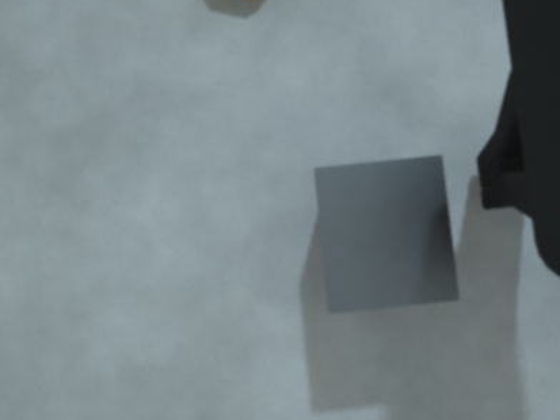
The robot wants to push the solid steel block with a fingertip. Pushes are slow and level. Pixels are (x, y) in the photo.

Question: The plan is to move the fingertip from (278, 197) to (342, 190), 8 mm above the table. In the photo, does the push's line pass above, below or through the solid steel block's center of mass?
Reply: Above it

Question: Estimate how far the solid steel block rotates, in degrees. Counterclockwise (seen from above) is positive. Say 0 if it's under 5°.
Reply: -17
